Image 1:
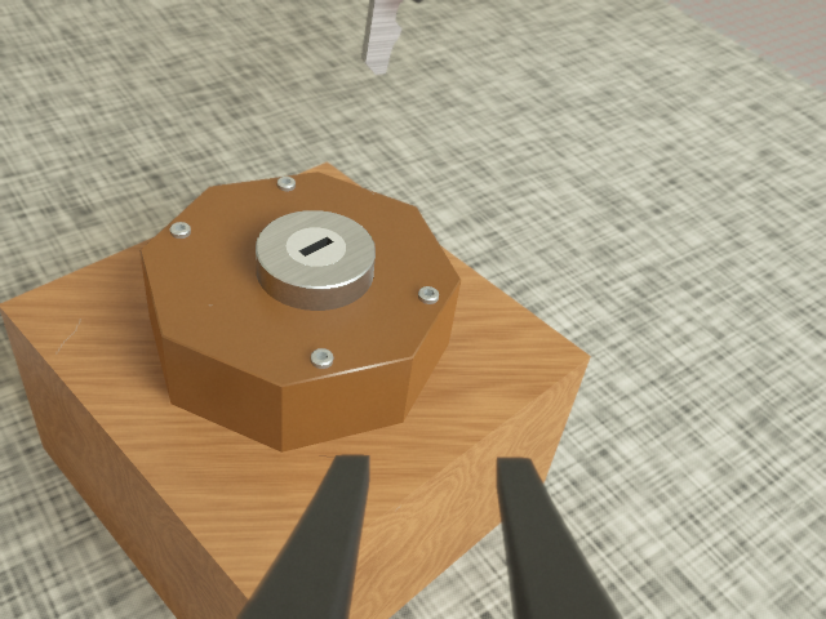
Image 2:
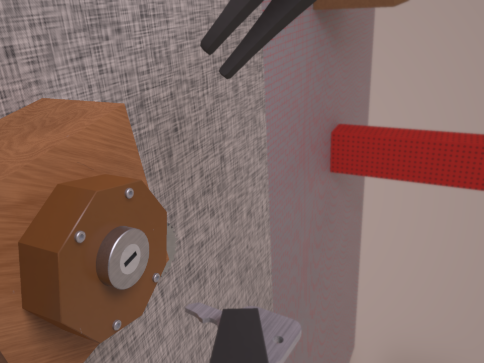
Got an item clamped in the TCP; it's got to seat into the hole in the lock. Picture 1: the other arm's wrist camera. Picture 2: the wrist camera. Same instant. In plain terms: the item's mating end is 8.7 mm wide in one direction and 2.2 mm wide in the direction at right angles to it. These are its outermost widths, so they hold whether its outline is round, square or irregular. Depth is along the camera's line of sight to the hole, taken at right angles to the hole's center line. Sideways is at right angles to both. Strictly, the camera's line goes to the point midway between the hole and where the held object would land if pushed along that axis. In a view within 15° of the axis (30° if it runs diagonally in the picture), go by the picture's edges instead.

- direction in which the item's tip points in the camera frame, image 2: [-0.86, -0.16, 0.49]
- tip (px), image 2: (187, 308)
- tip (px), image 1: (378, 71)
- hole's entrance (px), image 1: (316, 246)
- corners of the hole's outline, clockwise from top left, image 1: (298, 251), (327, 236), (334, 242), (305, 256)
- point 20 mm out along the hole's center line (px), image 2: (164, 268)
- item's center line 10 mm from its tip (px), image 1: (385, 29)
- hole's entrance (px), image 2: (130, 259)
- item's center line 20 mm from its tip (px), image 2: (228, 323)
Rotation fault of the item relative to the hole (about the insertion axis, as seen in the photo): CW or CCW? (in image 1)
CW
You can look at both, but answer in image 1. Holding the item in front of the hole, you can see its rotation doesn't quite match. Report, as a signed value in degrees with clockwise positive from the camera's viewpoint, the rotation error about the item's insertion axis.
+13 degrees
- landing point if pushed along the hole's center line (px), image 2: (108, 284)
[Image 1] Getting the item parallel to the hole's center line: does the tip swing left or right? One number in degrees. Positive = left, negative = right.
-4
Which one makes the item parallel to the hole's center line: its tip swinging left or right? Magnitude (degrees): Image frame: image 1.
4 degrees right
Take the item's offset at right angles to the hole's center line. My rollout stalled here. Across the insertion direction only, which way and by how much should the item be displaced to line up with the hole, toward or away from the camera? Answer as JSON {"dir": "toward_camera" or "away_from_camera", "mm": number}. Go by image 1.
{"dir": "toward_camera", "mm": 11.8}
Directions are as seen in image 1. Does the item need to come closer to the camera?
Yes.
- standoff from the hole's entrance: 42.3 mm
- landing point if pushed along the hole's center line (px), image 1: (365, 220)
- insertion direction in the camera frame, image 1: [-0.11, 0.71, 0.69]
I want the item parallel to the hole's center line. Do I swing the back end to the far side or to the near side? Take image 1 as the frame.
near side
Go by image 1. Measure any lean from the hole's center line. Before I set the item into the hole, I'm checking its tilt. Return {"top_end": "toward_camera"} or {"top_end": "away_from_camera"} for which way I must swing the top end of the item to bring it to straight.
{"top_end": "toward_camera"}
